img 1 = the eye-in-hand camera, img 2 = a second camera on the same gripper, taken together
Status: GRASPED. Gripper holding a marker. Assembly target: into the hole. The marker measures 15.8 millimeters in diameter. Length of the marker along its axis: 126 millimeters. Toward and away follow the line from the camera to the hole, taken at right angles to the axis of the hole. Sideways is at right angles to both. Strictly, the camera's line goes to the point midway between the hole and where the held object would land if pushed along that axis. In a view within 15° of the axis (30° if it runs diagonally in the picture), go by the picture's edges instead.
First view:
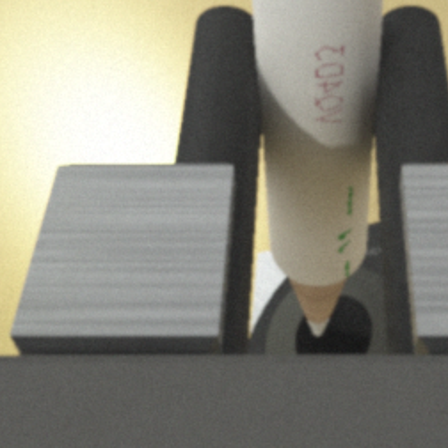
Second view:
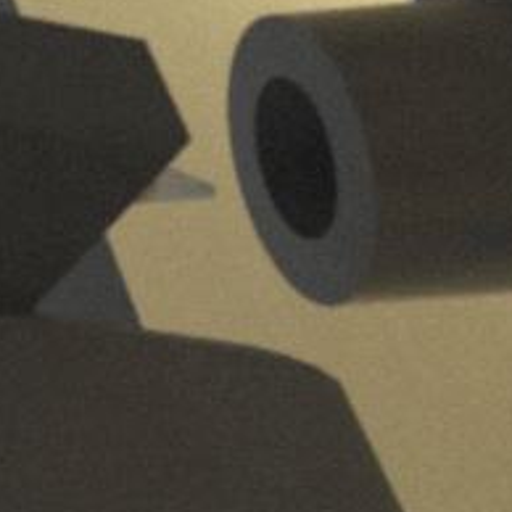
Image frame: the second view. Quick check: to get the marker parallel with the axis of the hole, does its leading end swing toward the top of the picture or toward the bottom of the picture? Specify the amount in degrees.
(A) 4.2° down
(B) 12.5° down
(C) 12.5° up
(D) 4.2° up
C
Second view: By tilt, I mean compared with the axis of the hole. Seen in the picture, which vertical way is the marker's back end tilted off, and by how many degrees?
Up, 12.5°
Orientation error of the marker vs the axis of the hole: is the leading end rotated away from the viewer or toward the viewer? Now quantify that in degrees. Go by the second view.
Away, 17.8°
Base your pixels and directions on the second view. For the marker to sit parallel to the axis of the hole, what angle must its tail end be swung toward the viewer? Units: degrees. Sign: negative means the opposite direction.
-17.8
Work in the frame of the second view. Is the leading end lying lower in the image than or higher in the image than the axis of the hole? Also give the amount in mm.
Lower, 2.7 mm
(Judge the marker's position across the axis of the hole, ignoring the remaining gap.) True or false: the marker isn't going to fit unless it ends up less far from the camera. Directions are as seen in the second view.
False
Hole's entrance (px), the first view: (333, 334)
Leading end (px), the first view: (317, 331)
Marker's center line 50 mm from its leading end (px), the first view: (317, 170)
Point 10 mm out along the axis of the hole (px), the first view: (314, 312)
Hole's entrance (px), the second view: (293, 157)
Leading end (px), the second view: (210, 191)
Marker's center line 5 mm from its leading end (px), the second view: (166, 183)
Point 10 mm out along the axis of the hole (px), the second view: (191, 165)
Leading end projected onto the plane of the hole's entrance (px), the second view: (311, 183)
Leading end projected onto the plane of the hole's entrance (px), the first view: (336, 352)
